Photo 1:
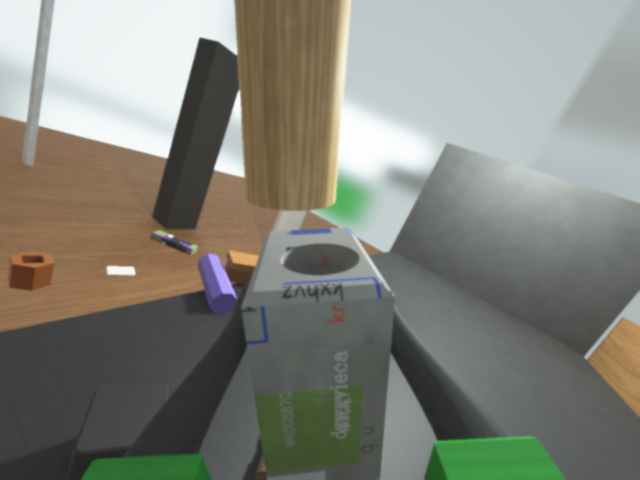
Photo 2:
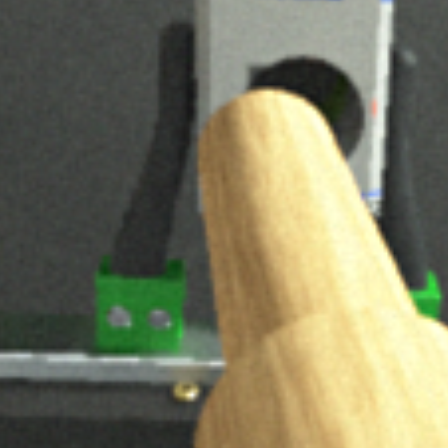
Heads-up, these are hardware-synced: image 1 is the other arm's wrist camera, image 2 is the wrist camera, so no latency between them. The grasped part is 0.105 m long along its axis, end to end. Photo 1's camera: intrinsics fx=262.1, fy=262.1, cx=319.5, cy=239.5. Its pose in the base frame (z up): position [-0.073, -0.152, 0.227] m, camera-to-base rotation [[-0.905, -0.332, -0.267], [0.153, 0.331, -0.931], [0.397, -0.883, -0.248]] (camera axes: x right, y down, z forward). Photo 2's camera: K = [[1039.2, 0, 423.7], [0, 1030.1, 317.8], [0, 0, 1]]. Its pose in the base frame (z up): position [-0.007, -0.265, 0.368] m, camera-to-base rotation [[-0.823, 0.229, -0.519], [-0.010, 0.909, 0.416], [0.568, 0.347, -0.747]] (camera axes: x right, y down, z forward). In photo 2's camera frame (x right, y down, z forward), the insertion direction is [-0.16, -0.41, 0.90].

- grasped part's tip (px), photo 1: (291, 197)
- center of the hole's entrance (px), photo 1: (320, 257)
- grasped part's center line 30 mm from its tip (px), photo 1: (292, 55)
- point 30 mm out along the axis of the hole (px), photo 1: (317, 145)
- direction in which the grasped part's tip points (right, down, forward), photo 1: [-0.05, 0.92, 0.40]
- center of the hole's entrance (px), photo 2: (303, 118)
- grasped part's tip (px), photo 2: (266, 156)
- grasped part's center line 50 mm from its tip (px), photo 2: (306, 292)
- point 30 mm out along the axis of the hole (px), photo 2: (314, 164)
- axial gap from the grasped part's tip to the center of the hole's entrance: 18 mm
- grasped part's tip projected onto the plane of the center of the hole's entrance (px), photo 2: (263, 130)
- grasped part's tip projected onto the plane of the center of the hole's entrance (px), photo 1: (295, 262)
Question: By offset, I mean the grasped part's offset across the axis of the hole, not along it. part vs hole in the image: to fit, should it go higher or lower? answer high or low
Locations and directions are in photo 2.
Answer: high
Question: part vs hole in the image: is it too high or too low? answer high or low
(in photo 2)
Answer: low
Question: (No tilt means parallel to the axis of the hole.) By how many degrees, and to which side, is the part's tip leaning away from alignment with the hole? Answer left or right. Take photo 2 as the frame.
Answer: 4 degrees, left
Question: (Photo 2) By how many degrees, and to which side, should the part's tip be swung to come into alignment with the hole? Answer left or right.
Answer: 4 degrees, right
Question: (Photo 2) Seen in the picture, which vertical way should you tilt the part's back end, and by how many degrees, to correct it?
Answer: Up, 4°
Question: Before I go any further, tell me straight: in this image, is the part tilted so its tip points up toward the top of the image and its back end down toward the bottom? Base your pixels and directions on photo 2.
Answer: Yes
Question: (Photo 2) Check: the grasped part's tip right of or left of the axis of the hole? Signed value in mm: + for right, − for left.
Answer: -7
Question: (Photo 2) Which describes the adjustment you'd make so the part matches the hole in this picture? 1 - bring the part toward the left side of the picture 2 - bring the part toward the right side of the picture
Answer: 2
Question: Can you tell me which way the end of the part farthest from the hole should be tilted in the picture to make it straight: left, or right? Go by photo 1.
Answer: Left
